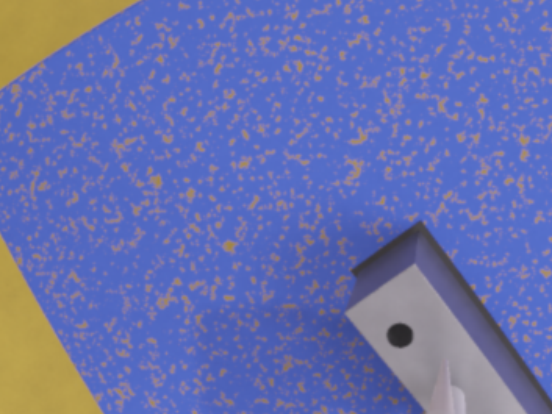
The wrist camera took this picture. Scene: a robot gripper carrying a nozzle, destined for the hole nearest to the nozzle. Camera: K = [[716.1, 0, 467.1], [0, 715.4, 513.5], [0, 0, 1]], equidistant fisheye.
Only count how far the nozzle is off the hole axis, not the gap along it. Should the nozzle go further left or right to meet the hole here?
left
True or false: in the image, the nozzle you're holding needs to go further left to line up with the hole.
True
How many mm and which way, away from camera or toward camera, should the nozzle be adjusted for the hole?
1.3 mm toward the camera.
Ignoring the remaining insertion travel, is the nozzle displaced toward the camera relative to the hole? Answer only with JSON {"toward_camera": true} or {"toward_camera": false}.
{"toward_camera": false}
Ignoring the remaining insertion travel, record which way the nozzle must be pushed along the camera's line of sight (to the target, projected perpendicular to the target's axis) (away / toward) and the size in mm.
Toward, 1.3 mm
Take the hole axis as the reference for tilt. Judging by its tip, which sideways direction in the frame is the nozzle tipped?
Right
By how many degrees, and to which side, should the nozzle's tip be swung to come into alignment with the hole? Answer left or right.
2 degrees, left
